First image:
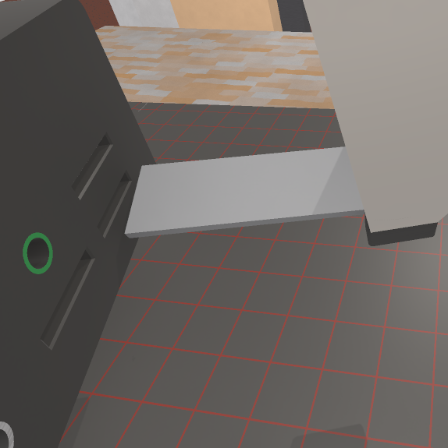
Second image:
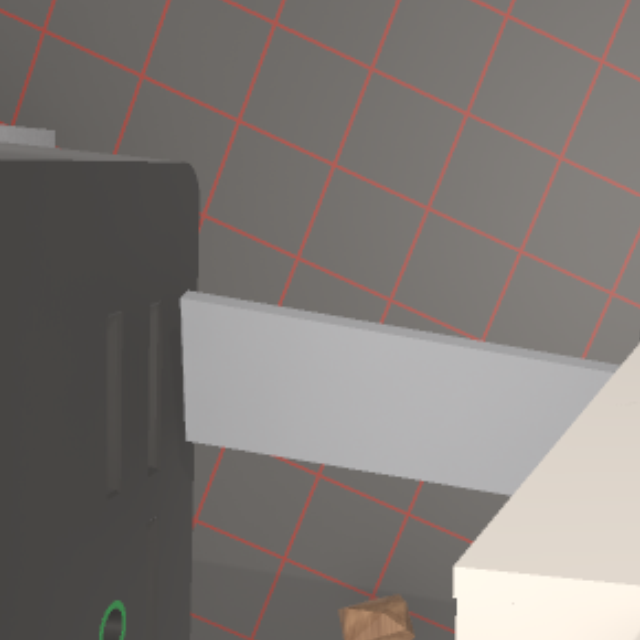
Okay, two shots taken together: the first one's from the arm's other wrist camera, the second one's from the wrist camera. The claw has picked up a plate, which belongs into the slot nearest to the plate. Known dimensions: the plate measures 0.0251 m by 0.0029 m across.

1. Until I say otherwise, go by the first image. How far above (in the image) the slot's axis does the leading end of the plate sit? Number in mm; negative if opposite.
-0.5

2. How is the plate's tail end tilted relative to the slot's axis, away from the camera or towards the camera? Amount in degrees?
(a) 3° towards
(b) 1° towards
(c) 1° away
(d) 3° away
a

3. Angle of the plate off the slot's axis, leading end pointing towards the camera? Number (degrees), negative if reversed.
-3

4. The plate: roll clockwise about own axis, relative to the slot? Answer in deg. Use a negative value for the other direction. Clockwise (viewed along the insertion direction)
-18

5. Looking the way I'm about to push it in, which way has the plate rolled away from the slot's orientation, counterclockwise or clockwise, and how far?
Counterclockwise, 18°.

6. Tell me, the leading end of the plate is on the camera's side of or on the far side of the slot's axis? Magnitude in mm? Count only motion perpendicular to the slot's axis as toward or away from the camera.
4.5 mm to the far side

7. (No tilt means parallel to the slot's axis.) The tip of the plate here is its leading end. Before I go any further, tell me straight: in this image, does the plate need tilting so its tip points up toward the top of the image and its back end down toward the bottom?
No

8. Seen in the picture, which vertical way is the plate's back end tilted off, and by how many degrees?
Down, 2°
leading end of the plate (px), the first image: (135, 200)
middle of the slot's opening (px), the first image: (116, 201)
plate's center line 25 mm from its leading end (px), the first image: (215, 192)
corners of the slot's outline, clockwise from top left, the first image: (126, 171), (130, 180), (104, 235), (98, 226)
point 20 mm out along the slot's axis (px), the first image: (183, 192)
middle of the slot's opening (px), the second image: (155, 389)
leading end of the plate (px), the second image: (186, 367)
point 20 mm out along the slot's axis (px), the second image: (284, 403)
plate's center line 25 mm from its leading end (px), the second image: (345, 394)
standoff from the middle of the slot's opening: 3.5 mm
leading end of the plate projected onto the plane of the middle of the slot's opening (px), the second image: (163, 365)
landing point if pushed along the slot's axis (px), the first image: (123, 202)

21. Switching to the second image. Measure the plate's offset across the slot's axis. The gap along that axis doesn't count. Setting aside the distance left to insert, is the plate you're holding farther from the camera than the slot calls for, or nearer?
Farther

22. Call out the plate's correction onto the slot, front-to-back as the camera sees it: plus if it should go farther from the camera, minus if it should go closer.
-2.4 mm
